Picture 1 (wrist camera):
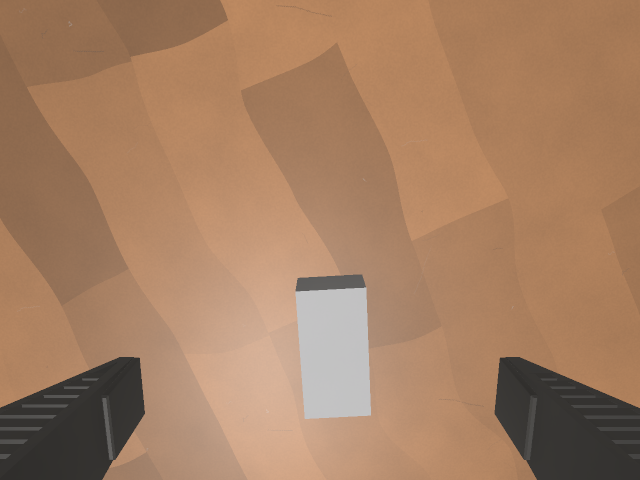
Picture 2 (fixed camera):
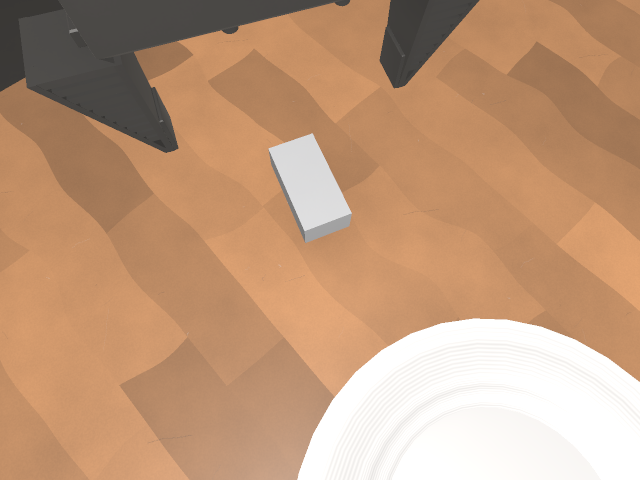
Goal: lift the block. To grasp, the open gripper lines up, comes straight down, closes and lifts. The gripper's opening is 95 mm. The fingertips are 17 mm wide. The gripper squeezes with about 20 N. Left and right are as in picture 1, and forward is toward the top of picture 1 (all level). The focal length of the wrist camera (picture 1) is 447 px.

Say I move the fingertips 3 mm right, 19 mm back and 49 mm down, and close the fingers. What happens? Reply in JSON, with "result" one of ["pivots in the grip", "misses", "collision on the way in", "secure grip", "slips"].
{"result": "secure grip"}
